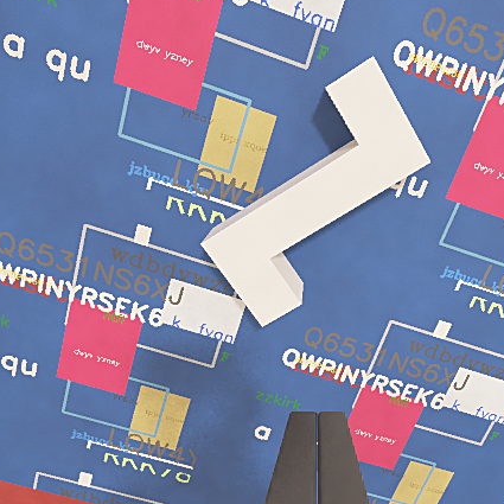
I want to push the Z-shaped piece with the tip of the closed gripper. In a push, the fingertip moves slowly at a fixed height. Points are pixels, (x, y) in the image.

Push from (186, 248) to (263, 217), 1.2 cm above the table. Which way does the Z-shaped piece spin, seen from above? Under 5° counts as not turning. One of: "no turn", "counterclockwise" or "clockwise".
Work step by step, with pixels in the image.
In the image, it goes mostly right.
The center of mass is at (313, 197).
The push's line passes through the center of mass.
Pushing right, through the center of mass, slides it with almost no turn.
Answer: no turn
